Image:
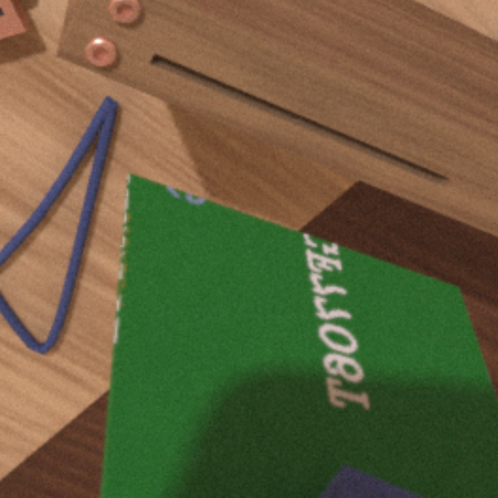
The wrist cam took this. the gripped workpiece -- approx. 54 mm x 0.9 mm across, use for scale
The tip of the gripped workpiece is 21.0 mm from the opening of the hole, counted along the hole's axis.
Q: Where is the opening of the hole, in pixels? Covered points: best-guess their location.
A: [308, 124]

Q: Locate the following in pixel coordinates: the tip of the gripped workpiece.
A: [303, 234]

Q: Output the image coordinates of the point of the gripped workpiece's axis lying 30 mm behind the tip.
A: [329, 402]

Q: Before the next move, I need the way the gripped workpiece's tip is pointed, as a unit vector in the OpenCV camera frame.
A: [-0.12, -0.48, 0.87]

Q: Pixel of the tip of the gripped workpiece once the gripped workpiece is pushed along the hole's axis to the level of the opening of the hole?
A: [289, 150]

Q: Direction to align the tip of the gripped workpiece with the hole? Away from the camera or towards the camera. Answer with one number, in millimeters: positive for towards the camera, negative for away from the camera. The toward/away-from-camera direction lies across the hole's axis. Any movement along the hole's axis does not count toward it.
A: 4

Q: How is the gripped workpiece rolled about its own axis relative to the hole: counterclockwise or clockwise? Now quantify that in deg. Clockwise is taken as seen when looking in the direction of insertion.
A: Counterclockwise, 1.6 deg

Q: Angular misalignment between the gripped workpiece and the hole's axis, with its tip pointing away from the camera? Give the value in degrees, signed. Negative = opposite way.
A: 0.0
